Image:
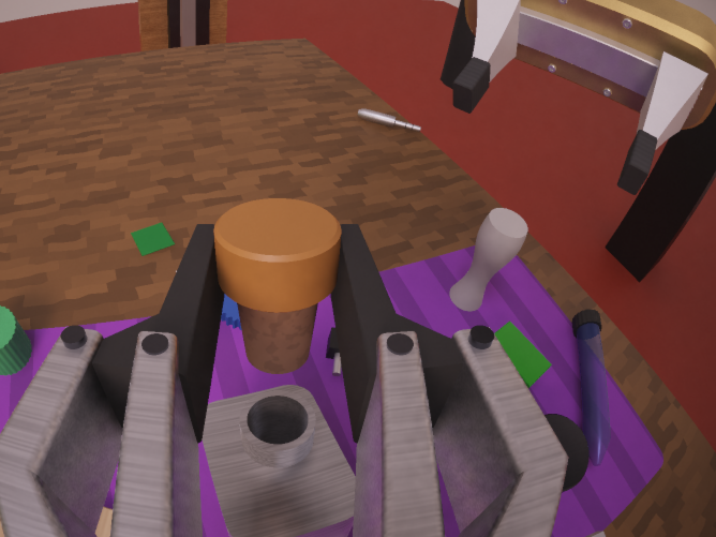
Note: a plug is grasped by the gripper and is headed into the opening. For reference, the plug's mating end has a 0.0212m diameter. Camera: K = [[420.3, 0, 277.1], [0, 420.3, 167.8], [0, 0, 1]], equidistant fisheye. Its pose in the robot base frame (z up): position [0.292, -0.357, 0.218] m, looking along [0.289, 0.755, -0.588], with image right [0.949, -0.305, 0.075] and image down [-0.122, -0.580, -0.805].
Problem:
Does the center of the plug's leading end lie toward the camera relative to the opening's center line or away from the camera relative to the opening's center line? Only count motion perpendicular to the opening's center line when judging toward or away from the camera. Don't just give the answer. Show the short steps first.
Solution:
Tip at [277, 351], opening at [277, 419]
Gap along the axis ≈ 39.2 mm
Pushed straight in, it lands at [277, 423]
Its miss has a component of 3.9 px toward the camera
Scale that way ≈ 2.28 px/mm
Offset = 3.9 / 2.28 = 1.7 mm
=> toward
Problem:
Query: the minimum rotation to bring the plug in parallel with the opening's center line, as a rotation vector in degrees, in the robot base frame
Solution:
[2, -1, 0]
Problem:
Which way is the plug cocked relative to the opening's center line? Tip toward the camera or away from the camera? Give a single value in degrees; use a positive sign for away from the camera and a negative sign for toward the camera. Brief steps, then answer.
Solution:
If it were straight, the plug would be seen about 42° from end-on
It's seen about 44° from end-on
Its back end leans 44 - 42 = 2° away from the camera, so its tip points toward the camera
=> -2
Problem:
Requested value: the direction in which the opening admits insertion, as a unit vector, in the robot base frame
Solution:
[0.00, -0.24, -0.97]
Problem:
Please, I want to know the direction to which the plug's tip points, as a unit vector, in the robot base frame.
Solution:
[-0.01, -0.27, -0.96]
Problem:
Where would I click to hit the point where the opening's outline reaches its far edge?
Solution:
[277, 395]
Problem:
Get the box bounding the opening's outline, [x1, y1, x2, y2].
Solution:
[247, 395, 308, 444]
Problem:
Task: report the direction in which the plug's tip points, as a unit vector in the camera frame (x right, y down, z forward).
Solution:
[0.00, 0.93, 0.36]
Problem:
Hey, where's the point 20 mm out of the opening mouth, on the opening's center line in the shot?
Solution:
[277, 386]
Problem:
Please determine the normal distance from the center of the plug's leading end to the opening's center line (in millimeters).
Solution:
1.7 mm
